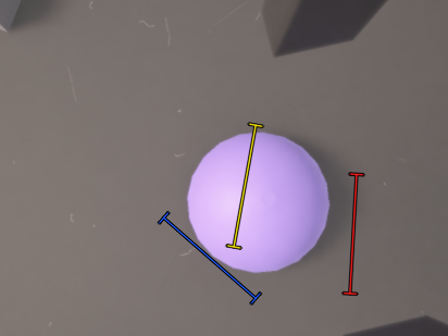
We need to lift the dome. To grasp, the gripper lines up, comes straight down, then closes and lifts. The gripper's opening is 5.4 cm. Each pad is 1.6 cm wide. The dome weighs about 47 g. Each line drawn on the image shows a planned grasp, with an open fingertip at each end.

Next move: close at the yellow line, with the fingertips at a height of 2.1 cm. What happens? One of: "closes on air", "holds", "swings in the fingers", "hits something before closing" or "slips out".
hits something before closing
